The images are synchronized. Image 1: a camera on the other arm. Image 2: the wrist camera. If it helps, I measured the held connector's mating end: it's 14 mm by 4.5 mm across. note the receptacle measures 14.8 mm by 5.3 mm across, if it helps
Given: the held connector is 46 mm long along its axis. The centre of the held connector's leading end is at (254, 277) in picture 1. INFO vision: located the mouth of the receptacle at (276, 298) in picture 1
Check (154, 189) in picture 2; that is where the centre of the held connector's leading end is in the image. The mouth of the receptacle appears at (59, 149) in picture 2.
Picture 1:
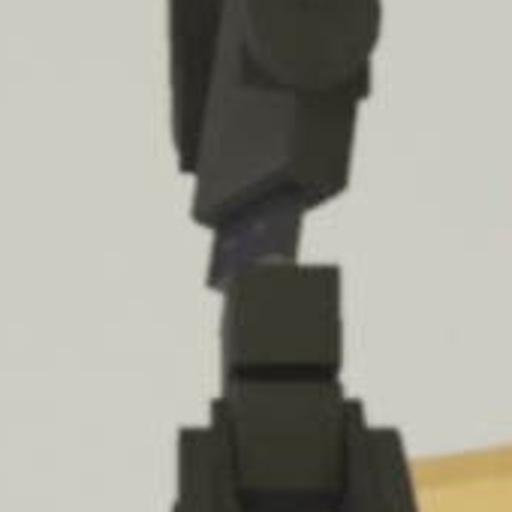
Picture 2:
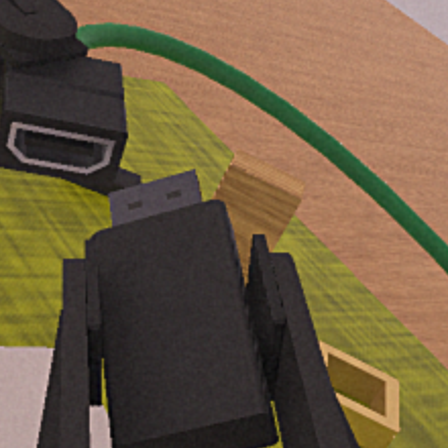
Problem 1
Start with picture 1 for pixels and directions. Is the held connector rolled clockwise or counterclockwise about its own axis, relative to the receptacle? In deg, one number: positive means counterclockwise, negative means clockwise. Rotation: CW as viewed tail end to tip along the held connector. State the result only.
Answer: +32

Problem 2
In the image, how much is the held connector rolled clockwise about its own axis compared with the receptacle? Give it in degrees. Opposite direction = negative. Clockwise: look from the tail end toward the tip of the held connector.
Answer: -32

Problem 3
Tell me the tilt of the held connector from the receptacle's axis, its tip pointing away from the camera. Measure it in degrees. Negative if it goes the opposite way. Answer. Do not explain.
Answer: -6

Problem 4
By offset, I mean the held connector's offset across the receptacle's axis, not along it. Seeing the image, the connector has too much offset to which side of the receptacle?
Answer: The left

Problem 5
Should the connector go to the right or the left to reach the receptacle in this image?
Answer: The right

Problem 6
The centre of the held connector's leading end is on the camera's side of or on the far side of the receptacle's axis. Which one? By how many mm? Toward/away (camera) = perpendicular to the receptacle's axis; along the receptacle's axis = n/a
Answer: 15 mm to the far side

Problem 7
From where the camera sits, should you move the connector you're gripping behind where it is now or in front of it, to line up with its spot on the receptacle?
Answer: In front
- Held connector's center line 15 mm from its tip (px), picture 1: (272, 161)
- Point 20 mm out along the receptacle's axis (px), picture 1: (272, 117)
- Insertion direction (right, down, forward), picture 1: [0.00, 0.98, -0.22]
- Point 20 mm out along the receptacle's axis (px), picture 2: (59, 226)
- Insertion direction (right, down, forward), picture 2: [-0.03, -0.68, 0.74]
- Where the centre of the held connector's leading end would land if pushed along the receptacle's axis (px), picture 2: (151, 161)
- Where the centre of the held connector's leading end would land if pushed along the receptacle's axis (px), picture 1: (255, 343)
